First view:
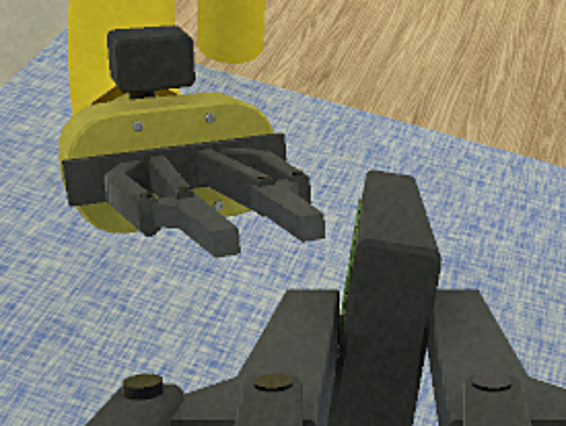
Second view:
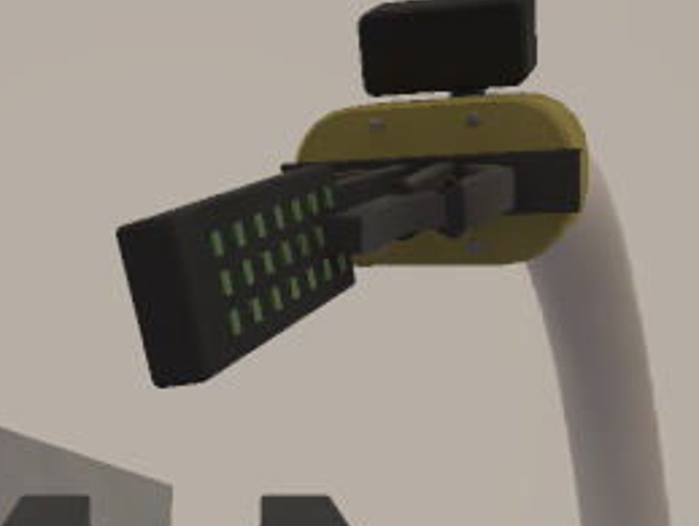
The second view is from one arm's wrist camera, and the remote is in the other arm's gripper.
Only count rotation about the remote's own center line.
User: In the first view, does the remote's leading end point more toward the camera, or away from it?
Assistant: Away
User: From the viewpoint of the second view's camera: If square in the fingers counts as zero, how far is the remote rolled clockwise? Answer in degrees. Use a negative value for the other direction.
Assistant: -9
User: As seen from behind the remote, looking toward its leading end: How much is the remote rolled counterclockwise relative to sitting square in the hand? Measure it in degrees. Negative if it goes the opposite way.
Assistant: -9
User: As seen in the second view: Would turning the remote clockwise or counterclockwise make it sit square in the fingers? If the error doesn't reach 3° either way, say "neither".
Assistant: Clockwise
